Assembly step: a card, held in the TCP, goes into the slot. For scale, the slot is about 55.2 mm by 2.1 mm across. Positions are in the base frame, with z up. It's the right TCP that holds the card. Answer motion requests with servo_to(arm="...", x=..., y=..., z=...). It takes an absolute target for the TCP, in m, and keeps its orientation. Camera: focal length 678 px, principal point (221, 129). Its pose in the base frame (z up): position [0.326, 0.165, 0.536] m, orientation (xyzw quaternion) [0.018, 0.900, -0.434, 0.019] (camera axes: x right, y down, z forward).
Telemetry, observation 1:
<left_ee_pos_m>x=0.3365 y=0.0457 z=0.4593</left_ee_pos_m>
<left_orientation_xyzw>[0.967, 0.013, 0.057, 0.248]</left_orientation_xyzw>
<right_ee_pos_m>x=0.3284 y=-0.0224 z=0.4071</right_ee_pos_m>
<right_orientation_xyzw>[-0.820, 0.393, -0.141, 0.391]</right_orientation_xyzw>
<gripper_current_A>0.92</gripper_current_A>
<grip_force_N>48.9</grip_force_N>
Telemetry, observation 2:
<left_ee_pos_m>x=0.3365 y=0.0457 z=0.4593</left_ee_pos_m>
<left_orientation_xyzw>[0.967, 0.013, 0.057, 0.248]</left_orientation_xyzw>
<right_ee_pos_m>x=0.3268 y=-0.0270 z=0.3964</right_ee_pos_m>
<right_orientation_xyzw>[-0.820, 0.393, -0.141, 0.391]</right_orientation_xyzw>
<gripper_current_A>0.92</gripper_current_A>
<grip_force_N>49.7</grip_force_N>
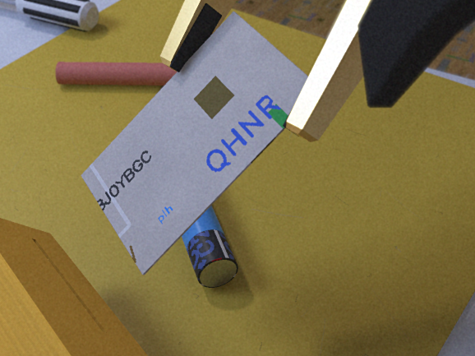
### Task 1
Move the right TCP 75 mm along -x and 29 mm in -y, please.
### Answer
servo_to(arm="right", x=0.2518, y=-0.0560, z=0.3964)
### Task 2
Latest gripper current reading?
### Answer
0.92 A
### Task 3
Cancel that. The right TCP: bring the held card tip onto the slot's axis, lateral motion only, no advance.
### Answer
servo_to(arm="right", x=0.3270, y=-0.0283, z=0.3957)
